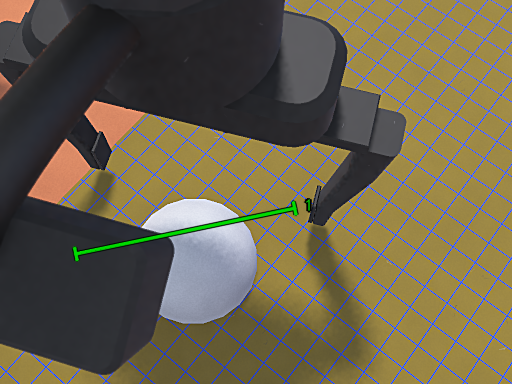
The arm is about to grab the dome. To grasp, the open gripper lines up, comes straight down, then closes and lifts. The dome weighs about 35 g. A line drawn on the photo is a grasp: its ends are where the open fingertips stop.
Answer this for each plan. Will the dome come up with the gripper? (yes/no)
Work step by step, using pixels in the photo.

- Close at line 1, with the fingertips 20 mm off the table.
Open fingertips: (75, 253) and (294, 208)
Way in: clear.
The fingers overlap it by 10 mm from their tips.
They meet a corner or a slope.
That's too steep for friction to hold.
Answer: no
